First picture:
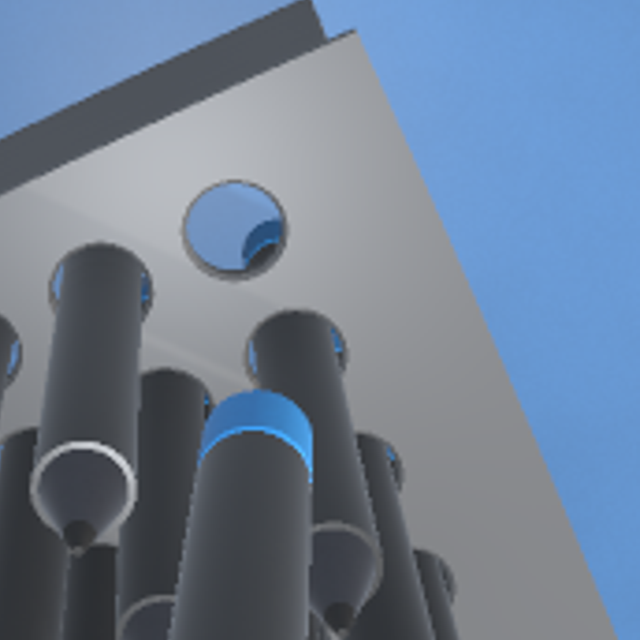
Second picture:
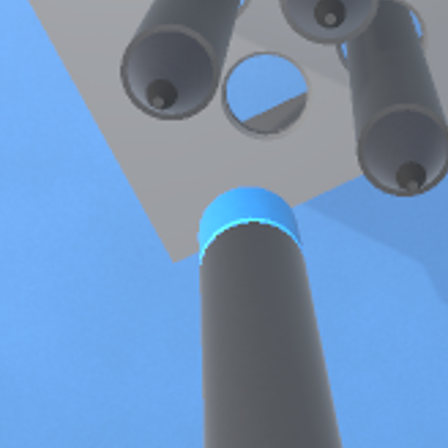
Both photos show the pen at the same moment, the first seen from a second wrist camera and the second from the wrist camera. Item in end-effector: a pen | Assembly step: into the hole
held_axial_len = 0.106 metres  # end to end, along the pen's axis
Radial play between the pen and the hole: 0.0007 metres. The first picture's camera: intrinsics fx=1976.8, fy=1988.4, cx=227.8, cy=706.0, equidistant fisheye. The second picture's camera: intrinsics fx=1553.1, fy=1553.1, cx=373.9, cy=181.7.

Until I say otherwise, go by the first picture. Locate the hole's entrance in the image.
(234, 231)

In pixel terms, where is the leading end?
(257, 437)

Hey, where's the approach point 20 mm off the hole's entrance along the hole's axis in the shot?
(241, 288)

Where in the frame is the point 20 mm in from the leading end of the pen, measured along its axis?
(248, 532)

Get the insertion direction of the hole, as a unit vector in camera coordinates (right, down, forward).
[-0.03, -0.51, 0.86]

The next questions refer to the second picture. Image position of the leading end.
(248, 229)

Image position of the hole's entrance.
(266, 96)

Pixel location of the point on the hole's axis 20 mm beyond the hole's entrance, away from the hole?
(261, 135)

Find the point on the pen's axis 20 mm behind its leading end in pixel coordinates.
(257, 314)

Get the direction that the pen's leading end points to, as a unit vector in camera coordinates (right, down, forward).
[-0.12, -0.32, 0.94]

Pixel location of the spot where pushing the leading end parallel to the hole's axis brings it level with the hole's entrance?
(265, 91)

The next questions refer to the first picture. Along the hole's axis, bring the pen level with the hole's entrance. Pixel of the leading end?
(235, 236)

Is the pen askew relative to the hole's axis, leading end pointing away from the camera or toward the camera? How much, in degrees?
3 degrees away

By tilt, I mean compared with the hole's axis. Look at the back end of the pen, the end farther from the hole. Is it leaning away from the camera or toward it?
Toward it

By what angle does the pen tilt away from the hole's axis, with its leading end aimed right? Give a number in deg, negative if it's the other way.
+4

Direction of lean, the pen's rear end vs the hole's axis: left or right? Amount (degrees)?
4 degrees left

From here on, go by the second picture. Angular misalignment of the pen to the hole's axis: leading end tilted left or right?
left
